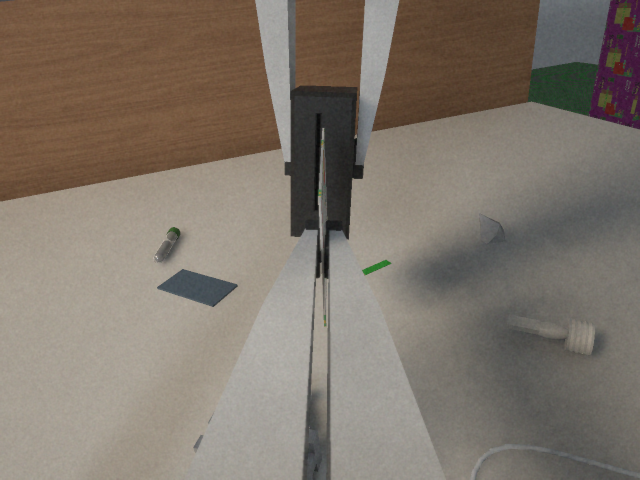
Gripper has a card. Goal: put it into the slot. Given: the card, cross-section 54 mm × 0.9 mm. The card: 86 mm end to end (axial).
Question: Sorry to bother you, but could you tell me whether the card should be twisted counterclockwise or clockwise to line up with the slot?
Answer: Clockwise
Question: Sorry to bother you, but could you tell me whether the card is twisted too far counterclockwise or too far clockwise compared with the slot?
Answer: Counterclockwise
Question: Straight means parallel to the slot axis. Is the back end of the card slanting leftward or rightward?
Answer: It slants rightward.
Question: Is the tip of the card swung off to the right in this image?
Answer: No.
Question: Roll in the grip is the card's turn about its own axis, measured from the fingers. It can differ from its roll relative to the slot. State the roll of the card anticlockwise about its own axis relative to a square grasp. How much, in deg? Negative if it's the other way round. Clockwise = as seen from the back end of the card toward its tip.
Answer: 3
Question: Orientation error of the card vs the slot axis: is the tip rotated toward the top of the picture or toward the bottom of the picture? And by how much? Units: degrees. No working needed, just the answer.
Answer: 6° up
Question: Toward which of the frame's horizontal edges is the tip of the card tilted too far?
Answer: Toward the top edge
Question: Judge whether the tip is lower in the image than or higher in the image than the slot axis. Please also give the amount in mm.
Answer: 3.2 mm lower
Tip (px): [325, 179]
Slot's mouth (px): [317, 164]
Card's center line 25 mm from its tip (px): [324, 198]
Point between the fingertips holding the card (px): [323, 234]
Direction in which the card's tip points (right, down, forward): [0.02, -0.48, 0.88]
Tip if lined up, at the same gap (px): [314, 173]
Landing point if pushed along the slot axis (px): [327, 170]
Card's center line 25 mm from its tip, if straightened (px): [321, 193]
